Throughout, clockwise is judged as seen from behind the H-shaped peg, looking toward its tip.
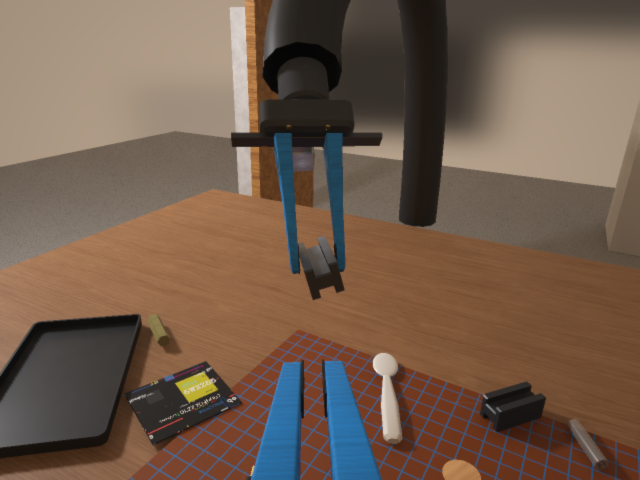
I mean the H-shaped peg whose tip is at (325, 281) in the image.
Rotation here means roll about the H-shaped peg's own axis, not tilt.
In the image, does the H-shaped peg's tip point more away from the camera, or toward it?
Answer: Toward
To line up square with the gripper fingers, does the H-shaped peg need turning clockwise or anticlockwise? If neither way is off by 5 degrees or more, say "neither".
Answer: Anticlockwise
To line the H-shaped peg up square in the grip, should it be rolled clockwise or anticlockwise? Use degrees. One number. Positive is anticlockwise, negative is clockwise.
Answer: 15
